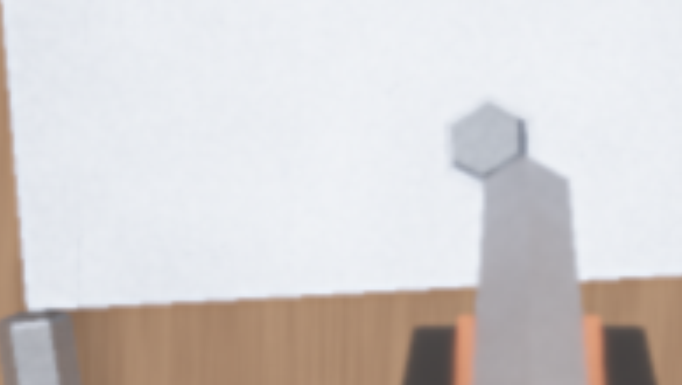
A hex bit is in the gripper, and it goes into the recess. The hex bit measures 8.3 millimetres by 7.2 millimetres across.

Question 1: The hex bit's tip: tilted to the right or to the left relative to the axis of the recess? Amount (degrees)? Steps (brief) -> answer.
Tip at (526, 201)
30 mm back along its center line: (528, 304)
If it were straight, that would be at (575, 270)
The difference has a component of 46.4 px to the left
At about 13.92 px/mm, that's 46.4 / 13.92 = 3.3 mm
Its rear end leans asin(3.3 / 30) = 6° that way, so its tip points to the right
Answer: 6° right
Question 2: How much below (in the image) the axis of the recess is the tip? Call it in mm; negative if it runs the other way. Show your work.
Tip at (526, 201), recess at (490, 145)
Gap along the axis ≈ 44.2 mm
Pushed straight in, it lands at (476, 130)
Its miss has a component of 15.5 px toward the top of the picture
Scale that way ≈ 9.77 px/mm
Offset = 15.5 / 9.77 = 1.6 mm
Answer: -1.6
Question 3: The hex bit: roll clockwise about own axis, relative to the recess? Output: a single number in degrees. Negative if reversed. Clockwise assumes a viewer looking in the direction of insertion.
2
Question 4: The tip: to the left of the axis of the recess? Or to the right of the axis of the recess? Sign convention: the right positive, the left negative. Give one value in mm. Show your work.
Tip at (526, 201), recess at (490, 145)
Gap along the axis ≈ 44.2 mm
Pushed straight in, it lands at (476, 130)
Its miss has a component of 13.8 px to the left
Scale that way ≈ 9.78 px/mm
Offset = 13.8 / 9.78 = 1.4 mm
Answer: -1.4
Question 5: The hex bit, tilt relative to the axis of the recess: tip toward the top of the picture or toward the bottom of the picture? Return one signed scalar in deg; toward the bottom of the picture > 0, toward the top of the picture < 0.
-5
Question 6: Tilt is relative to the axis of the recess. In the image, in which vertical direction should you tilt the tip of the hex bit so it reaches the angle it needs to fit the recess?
Down
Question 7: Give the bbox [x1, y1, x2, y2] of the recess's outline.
[452, 104, 529, 186]
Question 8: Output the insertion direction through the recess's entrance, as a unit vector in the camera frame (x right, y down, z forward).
[-0.11, -0.22, 0.97]
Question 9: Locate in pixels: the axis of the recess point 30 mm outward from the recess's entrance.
(524, 193)
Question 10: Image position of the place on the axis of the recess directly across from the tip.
(543, 220)
